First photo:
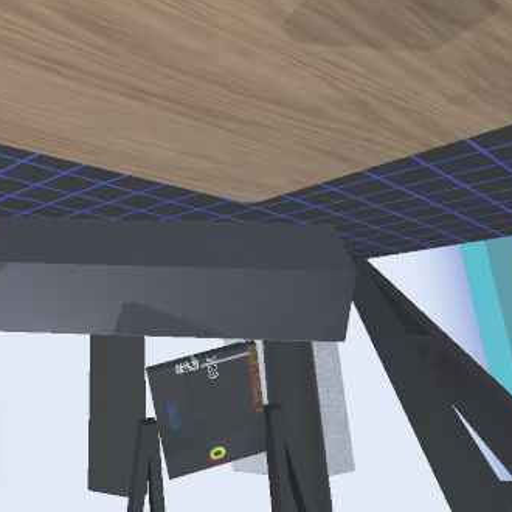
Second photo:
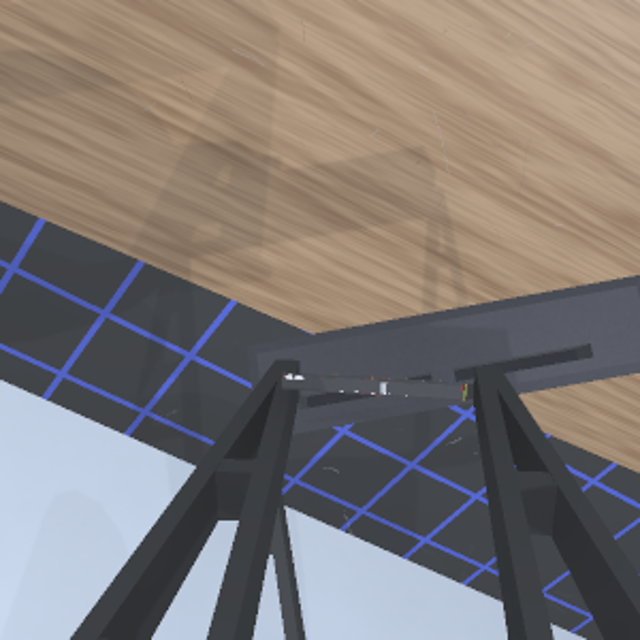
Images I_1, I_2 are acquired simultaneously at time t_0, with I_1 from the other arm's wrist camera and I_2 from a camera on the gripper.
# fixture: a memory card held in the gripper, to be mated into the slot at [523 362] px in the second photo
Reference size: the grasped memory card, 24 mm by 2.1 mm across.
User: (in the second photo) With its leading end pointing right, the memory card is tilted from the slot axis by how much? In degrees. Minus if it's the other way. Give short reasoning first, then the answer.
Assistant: Leading end at (407, 385)
30 mm back along its center line: (372, 386)
If it were straight, that would be at (408, 378)
The difference has a component of 36.3 px left
At about 7.6 px/mm, that's 36.3 / 7.6 = 4.8 mm
Its back end leans asin(4.8 / 30) = 9° that way, so its leading end points right
=> 9
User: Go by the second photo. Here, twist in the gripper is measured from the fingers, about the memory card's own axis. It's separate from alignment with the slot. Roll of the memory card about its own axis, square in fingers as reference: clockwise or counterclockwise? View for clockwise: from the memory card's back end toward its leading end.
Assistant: clockwise
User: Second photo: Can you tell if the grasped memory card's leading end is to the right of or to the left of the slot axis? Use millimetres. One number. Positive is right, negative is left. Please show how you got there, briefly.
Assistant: Leading end at (407, 385), slot at (523, 362)
Gap along the axis ≈ 7.0 mm
Pushed straight in, it lands at (407, 386)
Its miss has a component of 116.2 px left
Scale that way ≈ 5.75 px/mm
Offset = 116.2 / 5.75 = 20.2 mm
=> -20.2
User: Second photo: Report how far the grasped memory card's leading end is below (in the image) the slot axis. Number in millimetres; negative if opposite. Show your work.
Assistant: Leading end at (407, 385), slot at (523, 362)
Gap along the axis ≈ 7.0 mm
Pushed straight in, it lands at (407, 386)
Its miss has a component of 23.9 px toward the bottom of the picture
Scale that way ≈ 5.81 px/mm
Offset = 23.9 / 5.81 = 4.1 mm
=> 4.1
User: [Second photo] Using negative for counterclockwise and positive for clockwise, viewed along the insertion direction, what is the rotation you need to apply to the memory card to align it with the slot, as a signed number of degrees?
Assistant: -14°
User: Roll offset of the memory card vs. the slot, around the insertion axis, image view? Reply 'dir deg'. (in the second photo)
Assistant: cw 14
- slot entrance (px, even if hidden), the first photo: (103, 324)
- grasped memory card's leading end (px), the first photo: (201, 355)
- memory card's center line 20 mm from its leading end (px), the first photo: (212, 424)
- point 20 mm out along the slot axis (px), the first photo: (106, 395)
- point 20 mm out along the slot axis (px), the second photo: (541, 355)
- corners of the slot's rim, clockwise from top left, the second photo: (453, 367), (590, 343), (593, 357), (455, 381)
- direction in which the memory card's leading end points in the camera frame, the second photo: [0.23, 0.20, 0.95]
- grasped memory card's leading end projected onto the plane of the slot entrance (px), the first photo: (202, 329)
